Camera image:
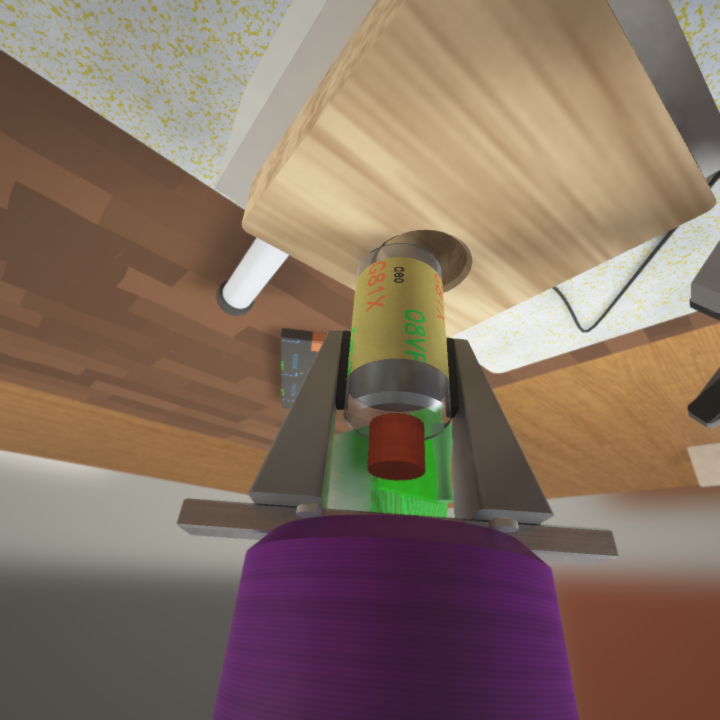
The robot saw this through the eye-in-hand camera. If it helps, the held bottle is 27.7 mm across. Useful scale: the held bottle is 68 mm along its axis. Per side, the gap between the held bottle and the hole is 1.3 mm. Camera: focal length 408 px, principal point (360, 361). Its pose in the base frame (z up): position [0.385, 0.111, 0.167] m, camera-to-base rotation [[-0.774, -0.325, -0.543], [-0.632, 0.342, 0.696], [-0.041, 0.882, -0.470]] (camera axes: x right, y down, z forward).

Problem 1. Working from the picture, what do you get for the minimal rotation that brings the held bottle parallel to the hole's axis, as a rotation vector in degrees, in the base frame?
[-4, -5, 0]

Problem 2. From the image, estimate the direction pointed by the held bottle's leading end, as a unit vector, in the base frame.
[-0.09, 0.07, -0.99]

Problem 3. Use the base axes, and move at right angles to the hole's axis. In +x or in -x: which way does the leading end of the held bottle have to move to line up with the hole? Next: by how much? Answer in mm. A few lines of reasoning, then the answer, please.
Move right ≈ 7.3 mm, along [-0.69, -0.72, 0.00]
Move away from the camera ≈ 0.8 mm, along [-0.72, 0.69, 0.00]
x: 7.3 × -0.69 + 0.8 × -0.72 = -5.6 mm
Answer: 5.6 mm -x

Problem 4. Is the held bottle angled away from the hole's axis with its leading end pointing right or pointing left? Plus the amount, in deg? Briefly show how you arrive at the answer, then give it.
Leading end at (398, 272)
50 mm back along its center line: (397, 405)
If it were straight, that would be at (399, 414)
The difference has a component of 1.7 px left
At about 3.72 px/mm, that's 1.7 / 3.72 = 0.5 mm
Its rear end leans asin(0.5 / 50) = 1° that way, so its leading end points right
Answer: 1° right

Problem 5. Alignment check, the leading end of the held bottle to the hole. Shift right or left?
right

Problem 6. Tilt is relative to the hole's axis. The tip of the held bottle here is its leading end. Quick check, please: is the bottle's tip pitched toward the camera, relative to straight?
No

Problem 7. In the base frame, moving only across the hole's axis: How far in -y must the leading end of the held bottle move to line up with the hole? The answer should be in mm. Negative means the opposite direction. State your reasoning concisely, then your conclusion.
Move right ≈ 7.3 mm, along [-0.69, -0.72, 0.00]
Move away from the camera ≈ 0.8 mm, along [-0.72, 0.69, 0.00]
y: 7.3 × -0.72 + 0.8 × 0.69 = -4.7 mm
Answer: 4.7

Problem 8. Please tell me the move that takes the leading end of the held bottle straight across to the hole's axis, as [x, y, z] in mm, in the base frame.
[-5.6, -4.7, 0.0]

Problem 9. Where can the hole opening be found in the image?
(420, 267)

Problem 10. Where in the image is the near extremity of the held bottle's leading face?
(397, 244)

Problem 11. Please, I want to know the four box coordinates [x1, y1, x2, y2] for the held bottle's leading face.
[363, 244, 435, 297]

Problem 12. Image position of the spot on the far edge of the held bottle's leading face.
(400, 297)

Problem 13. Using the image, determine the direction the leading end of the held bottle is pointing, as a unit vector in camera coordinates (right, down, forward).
[0.06, -0.82, 0.57]

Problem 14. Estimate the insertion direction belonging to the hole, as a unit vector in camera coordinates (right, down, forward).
[0.04, -0.88, 0.47]

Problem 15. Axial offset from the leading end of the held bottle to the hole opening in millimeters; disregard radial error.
2.4 mm

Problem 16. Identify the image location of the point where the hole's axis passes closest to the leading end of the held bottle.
(420, 273)

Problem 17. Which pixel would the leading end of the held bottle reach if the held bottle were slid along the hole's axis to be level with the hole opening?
(398, 266)
